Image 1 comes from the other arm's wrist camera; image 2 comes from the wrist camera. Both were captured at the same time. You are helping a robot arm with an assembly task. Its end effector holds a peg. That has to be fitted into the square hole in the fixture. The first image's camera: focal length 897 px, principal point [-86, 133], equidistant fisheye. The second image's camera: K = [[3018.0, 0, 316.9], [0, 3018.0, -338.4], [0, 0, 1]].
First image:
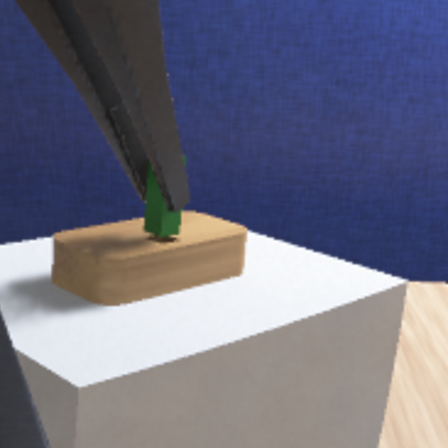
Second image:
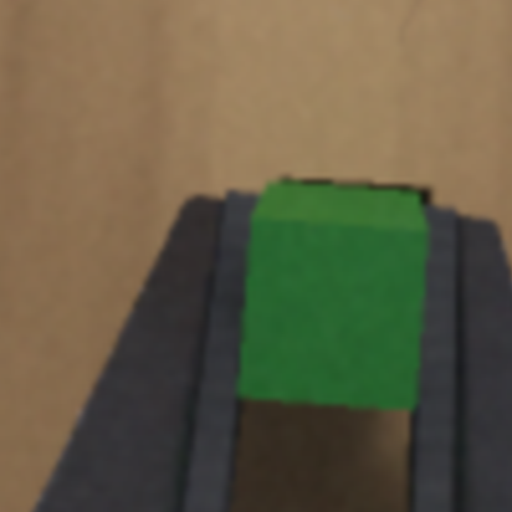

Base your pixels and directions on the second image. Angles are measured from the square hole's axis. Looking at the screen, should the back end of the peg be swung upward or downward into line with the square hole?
downward
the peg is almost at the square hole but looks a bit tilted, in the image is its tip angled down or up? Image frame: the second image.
its tip is angled down.
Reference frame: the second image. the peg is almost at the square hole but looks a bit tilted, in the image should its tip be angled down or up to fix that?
its tip should be angled up.
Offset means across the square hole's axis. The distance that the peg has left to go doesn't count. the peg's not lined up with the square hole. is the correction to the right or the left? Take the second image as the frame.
to the right
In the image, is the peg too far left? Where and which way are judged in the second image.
Yes
